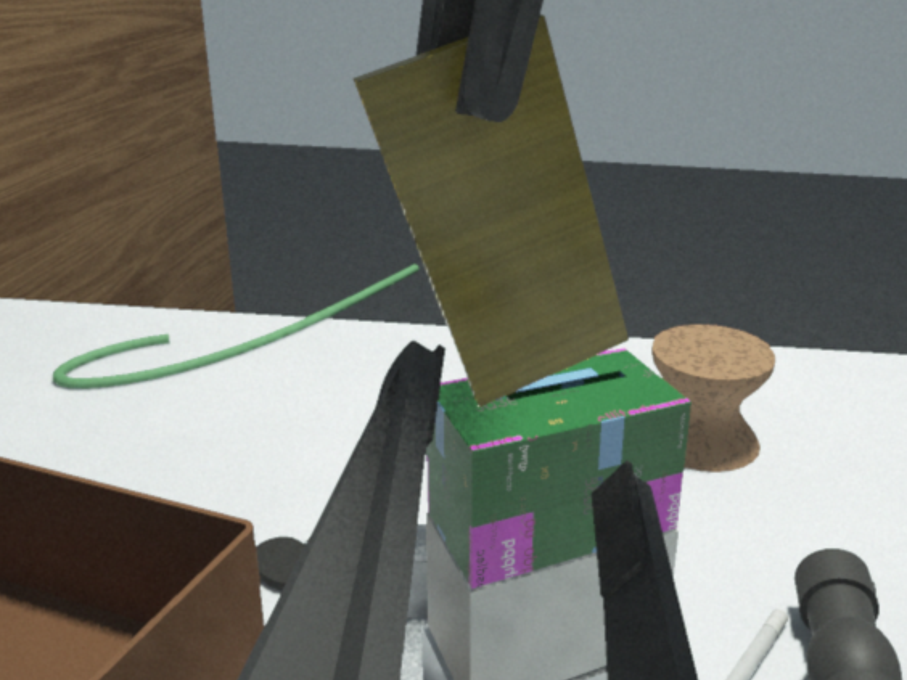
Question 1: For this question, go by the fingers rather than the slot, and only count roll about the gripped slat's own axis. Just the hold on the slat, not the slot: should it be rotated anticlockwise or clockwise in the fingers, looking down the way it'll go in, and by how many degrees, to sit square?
Anticlockwise, 22°
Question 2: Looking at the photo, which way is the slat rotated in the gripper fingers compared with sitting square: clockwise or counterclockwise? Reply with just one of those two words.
clockwise
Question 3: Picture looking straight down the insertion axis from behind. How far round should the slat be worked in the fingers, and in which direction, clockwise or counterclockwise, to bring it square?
22° counterclockwise
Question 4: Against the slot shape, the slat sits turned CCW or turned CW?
CW
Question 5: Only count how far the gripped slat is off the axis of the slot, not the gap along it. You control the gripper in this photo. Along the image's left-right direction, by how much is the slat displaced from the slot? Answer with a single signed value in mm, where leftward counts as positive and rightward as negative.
+4.4 mm
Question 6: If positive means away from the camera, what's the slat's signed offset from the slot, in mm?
-53.8 mm
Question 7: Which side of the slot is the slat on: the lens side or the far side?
the lens side
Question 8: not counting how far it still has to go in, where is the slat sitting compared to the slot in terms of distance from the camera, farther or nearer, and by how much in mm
nearer, 53.8 mm
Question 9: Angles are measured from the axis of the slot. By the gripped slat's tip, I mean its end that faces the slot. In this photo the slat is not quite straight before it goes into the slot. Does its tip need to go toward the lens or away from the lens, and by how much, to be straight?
Toward the lens, 9°
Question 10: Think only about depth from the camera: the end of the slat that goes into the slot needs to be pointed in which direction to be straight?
Toward the camera
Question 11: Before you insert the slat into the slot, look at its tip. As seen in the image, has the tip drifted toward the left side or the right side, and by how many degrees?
The right side, 16 degrees
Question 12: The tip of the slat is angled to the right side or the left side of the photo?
It is angled to the right side.
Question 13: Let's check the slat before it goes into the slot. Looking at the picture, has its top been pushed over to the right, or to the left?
Left
